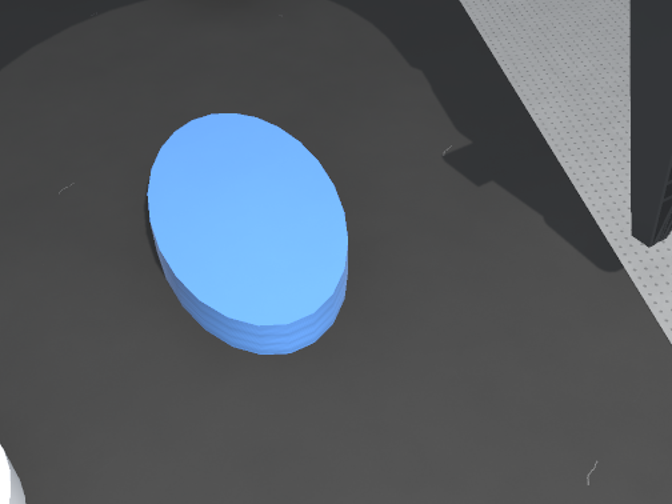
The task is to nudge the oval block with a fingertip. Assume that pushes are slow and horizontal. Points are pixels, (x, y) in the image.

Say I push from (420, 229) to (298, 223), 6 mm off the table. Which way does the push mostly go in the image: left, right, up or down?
left

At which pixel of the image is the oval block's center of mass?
(245, 217)

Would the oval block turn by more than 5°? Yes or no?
No
